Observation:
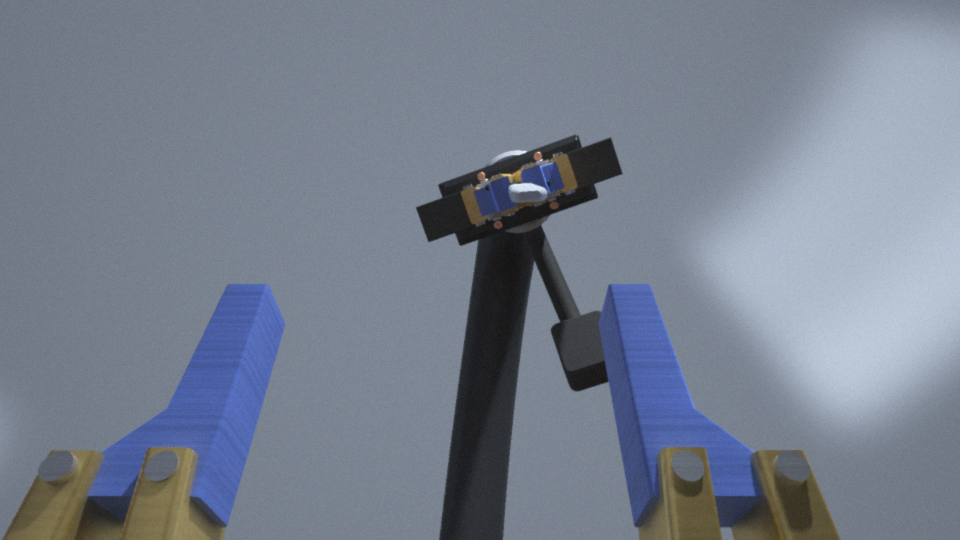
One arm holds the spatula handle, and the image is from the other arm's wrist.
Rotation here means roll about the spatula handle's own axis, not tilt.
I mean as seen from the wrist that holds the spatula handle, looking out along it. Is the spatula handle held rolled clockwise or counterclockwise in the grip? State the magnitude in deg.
16 degrees counterclockwise

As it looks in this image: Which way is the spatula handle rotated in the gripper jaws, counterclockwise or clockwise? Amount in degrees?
16 degrees clockwise
